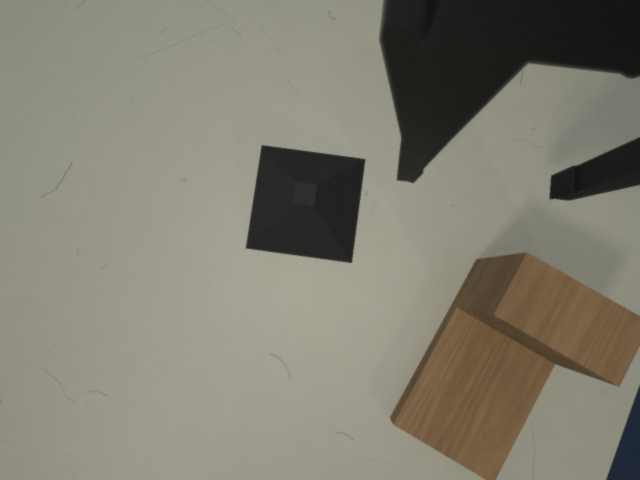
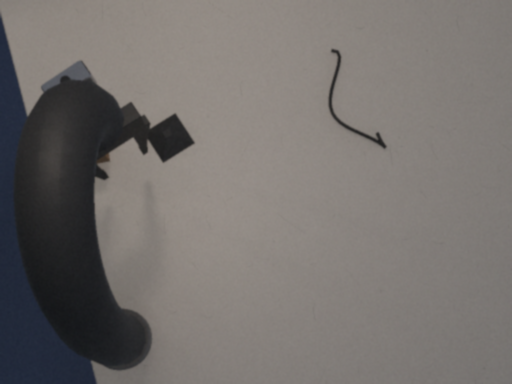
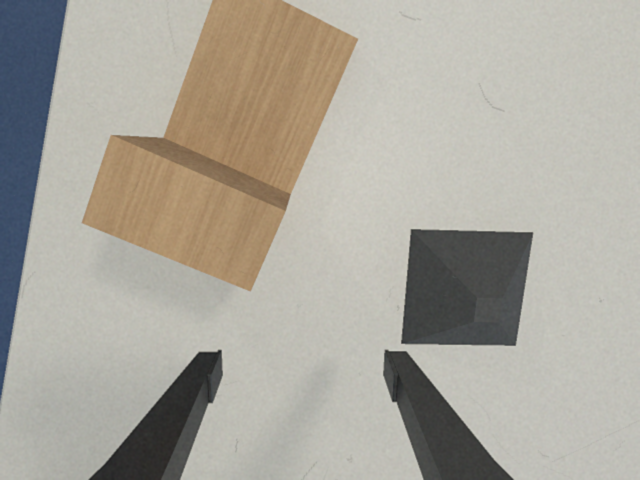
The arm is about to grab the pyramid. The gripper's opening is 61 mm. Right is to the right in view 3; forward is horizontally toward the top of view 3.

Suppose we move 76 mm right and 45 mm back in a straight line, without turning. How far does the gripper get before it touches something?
All the way
